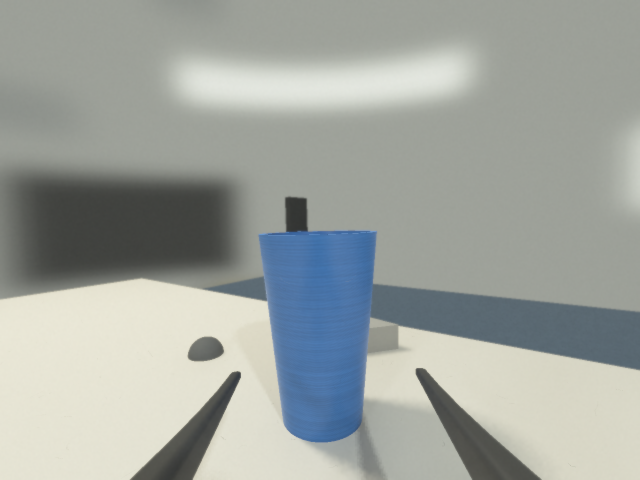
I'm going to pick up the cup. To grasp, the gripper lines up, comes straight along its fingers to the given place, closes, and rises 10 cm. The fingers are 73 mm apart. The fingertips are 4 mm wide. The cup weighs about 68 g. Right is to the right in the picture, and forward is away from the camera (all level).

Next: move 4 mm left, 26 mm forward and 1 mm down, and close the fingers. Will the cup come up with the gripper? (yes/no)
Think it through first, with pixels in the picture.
Open fingertips: [246, 351] and [392, 348]
Their height above the table: 54 mm
Way in: clear.
Between the pads: nothing. They close 3 mm short of it.
Answer: no

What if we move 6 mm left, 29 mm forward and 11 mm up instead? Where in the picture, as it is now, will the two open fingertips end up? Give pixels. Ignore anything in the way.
[243, 327] and [386, 324]

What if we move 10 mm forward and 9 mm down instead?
[247, 383] and [408, 380]

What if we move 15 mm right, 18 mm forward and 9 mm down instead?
[281, 373] and [434, 370]

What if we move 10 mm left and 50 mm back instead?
[154, 468] and [434, 464]

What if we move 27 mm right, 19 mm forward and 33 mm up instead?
[304, 286] and [459, 283]

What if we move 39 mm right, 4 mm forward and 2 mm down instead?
[332, 372] and [502, 368]
